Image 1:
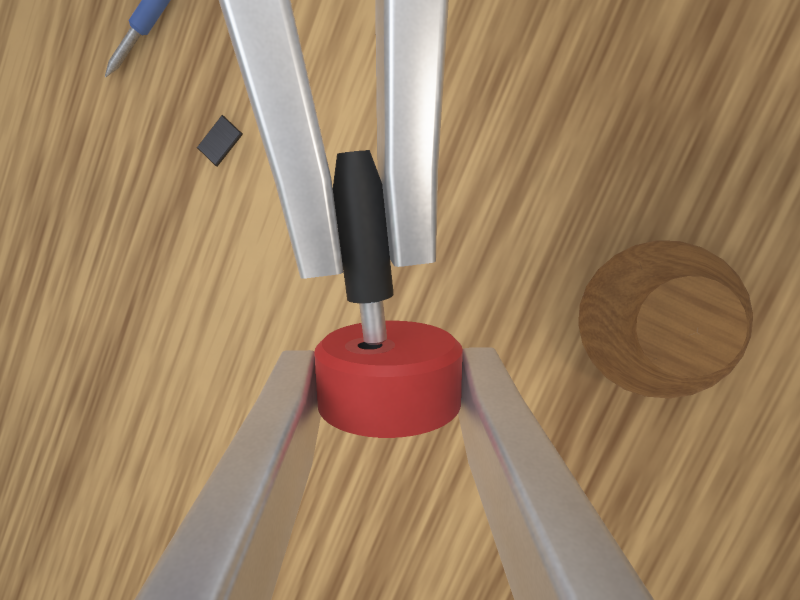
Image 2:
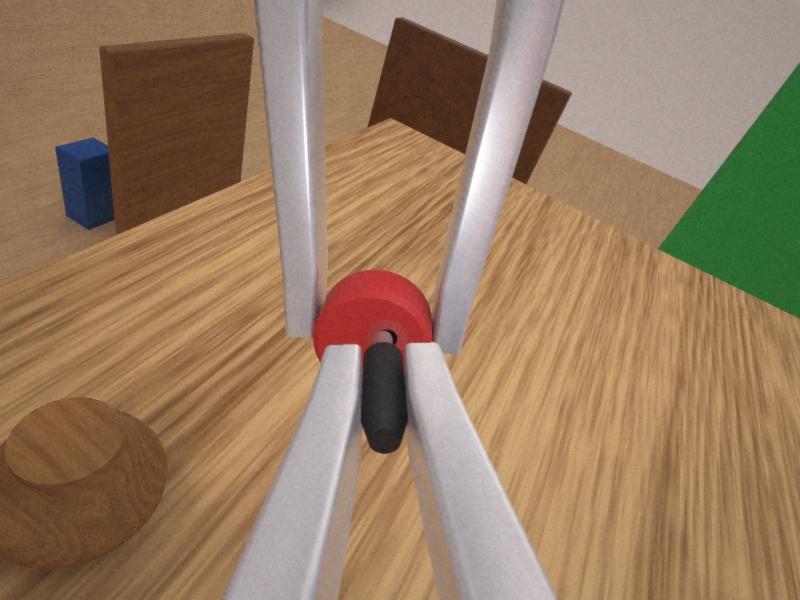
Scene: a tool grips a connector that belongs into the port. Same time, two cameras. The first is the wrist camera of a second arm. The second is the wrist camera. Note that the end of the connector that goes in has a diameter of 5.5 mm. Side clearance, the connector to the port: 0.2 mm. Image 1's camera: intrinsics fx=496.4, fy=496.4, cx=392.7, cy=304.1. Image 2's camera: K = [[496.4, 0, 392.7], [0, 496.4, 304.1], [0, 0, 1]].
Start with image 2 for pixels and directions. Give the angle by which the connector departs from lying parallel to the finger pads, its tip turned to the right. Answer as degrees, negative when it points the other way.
0

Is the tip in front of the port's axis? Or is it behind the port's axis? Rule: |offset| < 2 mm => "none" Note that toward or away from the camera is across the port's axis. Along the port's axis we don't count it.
none

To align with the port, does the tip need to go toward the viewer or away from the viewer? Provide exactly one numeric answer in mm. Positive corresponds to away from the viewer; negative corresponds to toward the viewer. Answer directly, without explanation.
0.6

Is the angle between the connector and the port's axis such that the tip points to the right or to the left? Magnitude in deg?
Left, 5°

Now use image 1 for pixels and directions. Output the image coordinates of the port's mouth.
[370, 345]

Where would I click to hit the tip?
[375, 342]

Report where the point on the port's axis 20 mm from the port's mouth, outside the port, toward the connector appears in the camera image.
[368, 261]

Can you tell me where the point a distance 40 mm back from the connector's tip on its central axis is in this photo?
[354, 164]

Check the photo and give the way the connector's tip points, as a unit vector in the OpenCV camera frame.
[0.10, 0.96, 0.27]

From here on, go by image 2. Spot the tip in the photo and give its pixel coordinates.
[382, 337]

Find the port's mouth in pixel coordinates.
[387, 338]

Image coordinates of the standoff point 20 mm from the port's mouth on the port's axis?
[381, 378]

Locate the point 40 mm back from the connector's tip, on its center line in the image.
[384, 433]

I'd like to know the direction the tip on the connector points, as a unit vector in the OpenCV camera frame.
[-0.03, -0.46, 0.89]

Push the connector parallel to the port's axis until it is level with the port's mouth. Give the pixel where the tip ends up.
[382, 335]

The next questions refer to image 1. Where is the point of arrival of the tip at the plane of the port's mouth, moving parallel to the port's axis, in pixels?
[375, 346]
